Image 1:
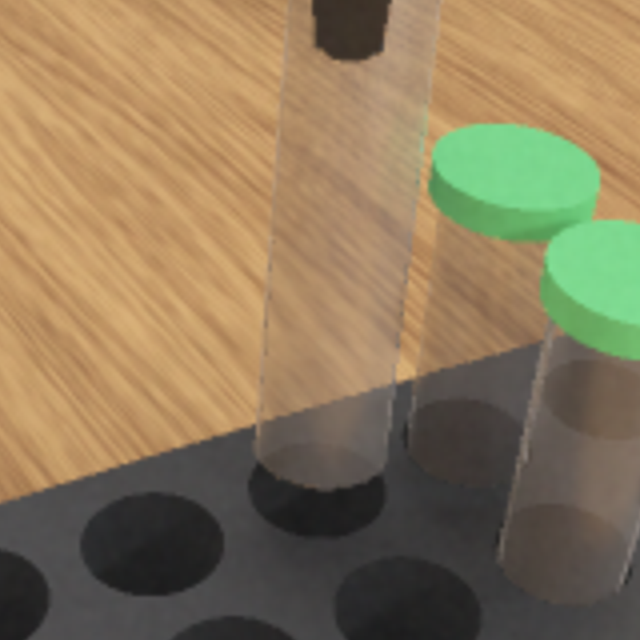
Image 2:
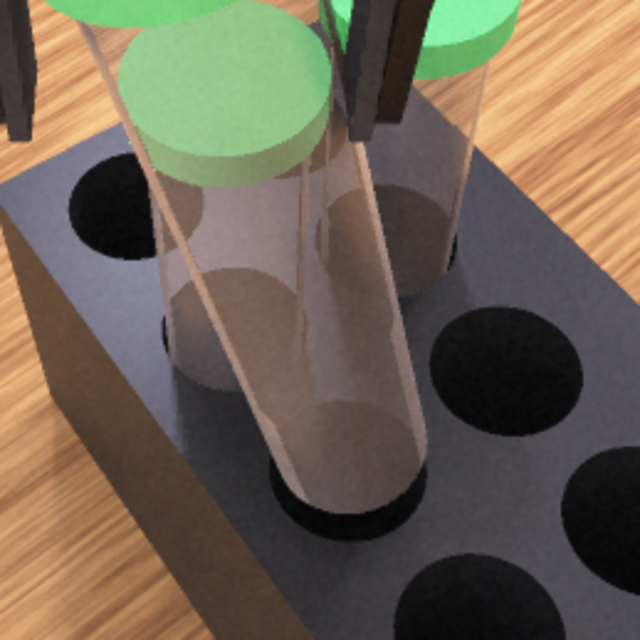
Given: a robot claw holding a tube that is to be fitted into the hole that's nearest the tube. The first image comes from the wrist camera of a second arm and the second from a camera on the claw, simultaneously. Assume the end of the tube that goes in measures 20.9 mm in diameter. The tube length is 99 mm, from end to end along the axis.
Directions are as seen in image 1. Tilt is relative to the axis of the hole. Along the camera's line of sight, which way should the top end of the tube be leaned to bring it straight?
Toward the camera
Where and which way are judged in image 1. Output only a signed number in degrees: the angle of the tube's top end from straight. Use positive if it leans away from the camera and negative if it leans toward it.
12
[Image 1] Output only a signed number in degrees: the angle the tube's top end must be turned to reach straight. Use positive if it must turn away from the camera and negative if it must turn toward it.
-12
